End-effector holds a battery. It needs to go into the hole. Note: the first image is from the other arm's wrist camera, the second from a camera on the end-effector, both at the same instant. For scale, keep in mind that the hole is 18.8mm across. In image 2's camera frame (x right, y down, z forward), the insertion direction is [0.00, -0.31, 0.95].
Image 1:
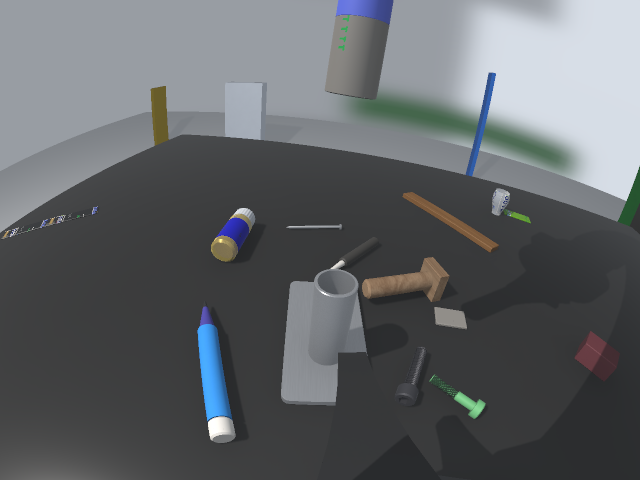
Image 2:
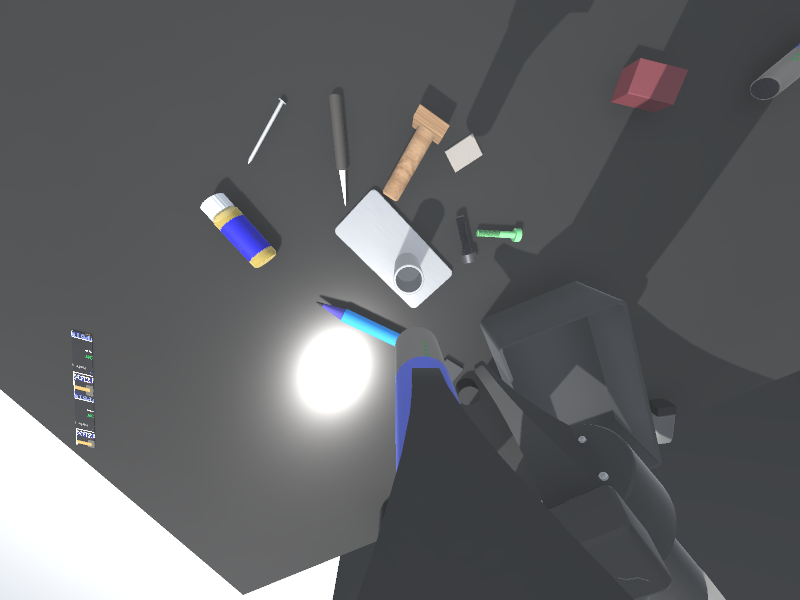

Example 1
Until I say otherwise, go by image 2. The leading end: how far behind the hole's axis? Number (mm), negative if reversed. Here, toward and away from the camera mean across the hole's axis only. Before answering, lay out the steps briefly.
Image 2: leading end at (416, 346), hole at (408, 279)
Image 1: leading end at (350, 95), hole at (336, 281)
Let g be the gap along the axis, d the offset away from image 2's camera, and s the offset to the right in image 2
s ≈ -0.3 mm
In image 2 it looks 28.6 mm out along the axis: 0.24 g + 0.97 d = 28.6
In image 1 it looks 63.9 mm out along the axis: 0.78 g - 0.55 d - 0.3 s = 63.9
Solving: g = 87.4 mm, d = 7.9 mm
=> 7.9
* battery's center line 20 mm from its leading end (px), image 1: (359, 40)
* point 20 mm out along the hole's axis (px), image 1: (341, 248)
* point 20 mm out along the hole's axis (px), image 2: (409, 287)
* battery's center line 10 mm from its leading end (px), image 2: (418, 357)
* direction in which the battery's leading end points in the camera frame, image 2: [-0.02, -0.26, 0.96]
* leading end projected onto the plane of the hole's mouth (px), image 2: (409, 290)
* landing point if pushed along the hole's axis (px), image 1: (327, 289)
